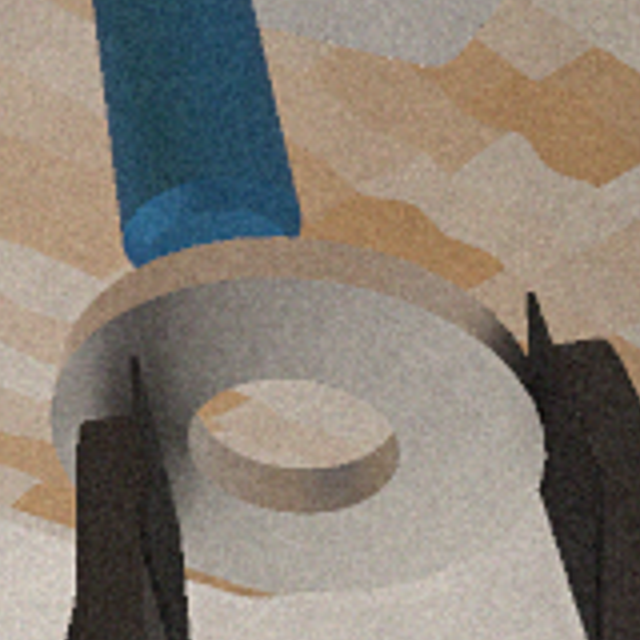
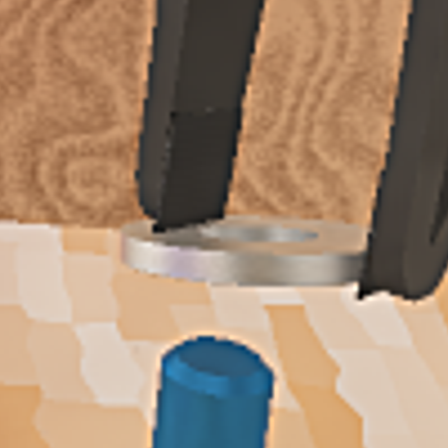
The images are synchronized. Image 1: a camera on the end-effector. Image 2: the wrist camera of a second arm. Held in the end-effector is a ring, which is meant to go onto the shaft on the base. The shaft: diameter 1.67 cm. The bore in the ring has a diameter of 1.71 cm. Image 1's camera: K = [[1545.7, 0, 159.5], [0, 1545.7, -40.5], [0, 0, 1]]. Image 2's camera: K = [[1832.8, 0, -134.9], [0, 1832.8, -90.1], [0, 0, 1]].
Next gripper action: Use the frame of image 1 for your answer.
Tilt the ring's back end 12° right and 11° farther from the camera, pivoting on its leading end. Move the ring 0.43 cm left. Then slide it straight on.
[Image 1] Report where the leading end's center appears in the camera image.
(295, 404)
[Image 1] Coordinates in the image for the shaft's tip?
(216, 251)
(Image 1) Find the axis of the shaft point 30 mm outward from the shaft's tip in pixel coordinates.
(272, 573)
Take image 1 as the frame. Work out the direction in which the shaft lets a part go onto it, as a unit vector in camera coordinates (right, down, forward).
[-0.12, -0.69, 0.71]
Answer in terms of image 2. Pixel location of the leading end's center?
(258, 264)
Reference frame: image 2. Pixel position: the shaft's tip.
(219, 356)
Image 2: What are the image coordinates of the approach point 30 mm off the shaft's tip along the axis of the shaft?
(242, 167)
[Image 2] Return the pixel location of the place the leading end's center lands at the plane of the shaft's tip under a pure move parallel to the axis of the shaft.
(245, 366)
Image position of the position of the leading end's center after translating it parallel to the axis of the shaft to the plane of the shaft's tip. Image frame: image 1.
(262, 243)
